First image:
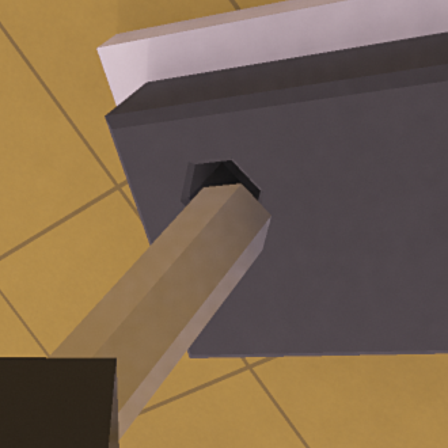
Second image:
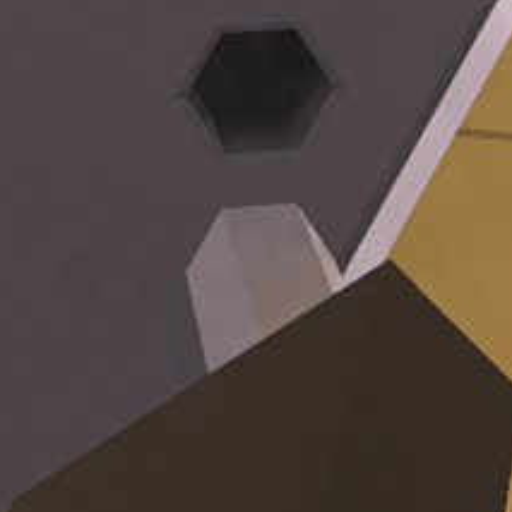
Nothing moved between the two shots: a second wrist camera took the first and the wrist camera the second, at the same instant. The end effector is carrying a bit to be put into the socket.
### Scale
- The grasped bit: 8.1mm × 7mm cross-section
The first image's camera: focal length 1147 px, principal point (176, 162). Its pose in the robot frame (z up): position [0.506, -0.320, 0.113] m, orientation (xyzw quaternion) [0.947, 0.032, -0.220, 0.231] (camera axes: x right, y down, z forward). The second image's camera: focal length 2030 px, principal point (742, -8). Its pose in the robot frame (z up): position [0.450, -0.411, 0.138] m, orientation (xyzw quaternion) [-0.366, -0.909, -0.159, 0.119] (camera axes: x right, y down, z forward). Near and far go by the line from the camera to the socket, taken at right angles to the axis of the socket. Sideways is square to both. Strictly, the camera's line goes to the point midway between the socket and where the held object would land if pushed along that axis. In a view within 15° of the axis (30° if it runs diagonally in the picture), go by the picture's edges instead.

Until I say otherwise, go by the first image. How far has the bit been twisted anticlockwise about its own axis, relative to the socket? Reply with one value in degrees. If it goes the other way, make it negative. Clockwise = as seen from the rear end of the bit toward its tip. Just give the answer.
0
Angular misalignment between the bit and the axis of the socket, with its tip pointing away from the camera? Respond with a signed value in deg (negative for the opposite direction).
0
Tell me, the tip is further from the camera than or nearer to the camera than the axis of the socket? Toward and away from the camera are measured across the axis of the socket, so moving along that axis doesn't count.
nearer
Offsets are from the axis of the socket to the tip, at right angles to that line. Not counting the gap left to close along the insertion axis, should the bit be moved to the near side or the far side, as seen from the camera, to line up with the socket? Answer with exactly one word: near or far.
far
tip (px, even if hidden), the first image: (235, 216)
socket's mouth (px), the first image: (221, 196)
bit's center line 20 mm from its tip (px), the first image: (139, 331)
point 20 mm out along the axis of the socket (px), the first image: (134, 294)
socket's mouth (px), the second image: (261, 93)
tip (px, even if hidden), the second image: (259, 262)
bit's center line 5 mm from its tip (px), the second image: (269, 292)
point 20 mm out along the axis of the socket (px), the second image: (306, 189)
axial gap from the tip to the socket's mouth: 10.2 mm
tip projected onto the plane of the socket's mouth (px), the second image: (241, 208)
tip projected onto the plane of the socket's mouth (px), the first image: (274, 170)
